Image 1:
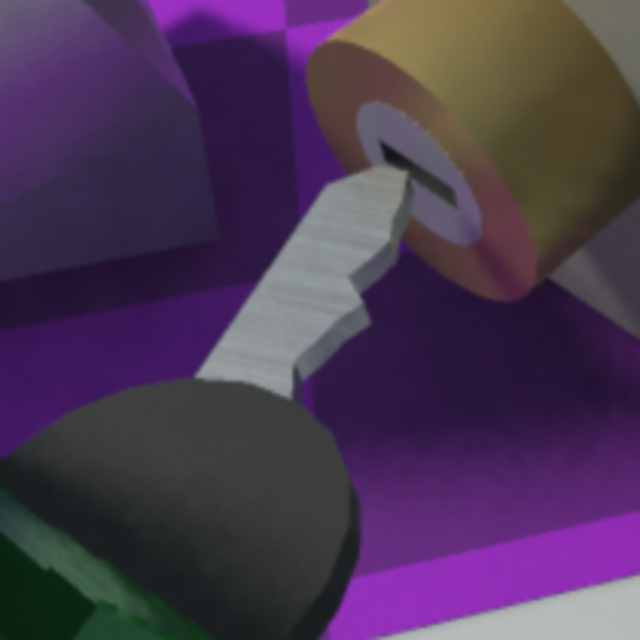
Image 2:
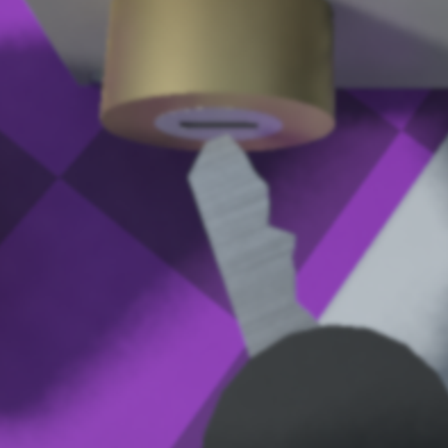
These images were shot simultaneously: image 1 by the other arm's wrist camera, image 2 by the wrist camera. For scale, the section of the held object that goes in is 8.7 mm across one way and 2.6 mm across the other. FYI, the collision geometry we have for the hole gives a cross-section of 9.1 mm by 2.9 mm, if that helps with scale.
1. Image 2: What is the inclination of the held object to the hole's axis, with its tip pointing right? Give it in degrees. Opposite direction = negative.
-21.3
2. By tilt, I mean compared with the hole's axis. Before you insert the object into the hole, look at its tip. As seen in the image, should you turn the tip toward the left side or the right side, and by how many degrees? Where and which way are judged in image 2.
The right side, 21.3 degrees
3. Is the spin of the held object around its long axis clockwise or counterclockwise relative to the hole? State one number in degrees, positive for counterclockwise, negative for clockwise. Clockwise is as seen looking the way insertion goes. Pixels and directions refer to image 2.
+3.3
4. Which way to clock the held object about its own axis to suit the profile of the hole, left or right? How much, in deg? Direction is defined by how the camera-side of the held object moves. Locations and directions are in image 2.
3.3° right
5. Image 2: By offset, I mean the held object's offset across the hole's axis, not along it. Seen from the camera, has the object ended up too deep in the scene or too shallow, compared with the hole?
Too shallow
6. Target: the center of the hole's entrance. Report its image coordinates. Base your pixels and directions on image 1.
[419, 174]
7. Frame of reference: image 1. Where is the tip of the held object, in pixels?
[396, 179]
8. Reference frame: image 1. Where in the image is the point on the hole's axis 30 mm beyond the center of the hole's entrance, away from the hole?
[108, 414]
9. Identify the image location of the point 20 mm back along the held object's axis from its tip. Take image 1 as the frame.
[271, 371]
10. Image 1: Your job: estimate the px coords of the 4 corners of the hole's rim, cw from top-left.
[378, 137], [454, 188], [459, 211], [384, 160]
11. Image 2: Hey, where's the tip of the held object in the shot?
[218, 140]
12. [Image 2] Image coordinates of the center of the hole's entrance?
[219, 124]
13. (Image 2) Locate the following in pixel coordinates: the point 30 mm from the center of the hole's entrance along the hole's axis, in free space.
[207, 407]
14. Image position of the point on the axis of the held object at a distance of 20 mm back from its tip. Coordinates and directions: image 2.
[280, 312]
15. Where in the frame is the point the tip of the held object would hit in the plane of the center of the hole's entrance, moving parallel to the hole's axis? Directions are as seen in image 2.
[219, 121]
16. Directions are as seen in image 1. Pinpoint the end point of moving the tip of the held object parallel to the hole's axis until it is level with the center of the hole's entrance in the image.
[417, 163]
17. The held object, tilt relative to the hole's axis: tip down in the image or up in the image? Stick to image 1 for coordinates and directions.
Up
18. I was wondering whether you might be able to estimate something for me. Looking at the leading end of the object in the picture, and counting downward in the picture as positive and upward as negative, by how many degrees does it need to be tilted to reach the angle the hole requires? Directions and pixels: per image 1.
+16.4°
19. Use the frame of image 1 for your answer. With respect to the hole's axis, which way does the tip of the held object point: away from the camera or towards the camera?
Away
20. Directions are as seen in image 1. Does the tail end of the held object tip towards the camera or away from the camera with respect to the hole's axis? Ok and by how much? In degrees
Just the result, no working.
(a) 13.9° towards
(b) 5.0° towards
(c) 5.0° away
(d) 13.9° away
a
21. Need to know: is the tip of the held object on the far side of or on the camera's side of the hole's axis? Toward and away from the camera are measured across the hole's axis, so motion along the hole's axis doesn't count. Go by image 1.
Camera's side
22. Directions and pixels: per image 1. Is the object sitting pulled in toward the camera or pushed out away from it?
Pulled in toward the camera, 1.2 mm.
